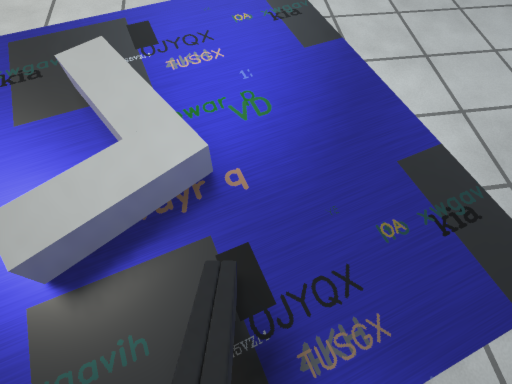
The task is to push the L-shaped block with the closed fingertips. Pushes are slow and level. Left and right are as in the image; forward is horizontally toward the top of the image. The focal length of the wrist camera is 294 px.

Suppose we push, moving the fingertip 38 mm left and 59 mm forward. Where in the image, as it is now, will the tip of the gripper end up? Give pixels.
(146, 147)

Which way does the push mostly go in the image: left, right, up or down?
up

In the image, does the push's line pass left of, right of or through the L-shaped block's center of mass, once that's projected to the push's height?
Right of it

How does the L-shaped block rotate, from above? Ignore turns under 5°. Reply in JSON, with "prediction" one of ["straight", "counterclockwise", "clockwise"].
{"prediction": "counterclockwise"}
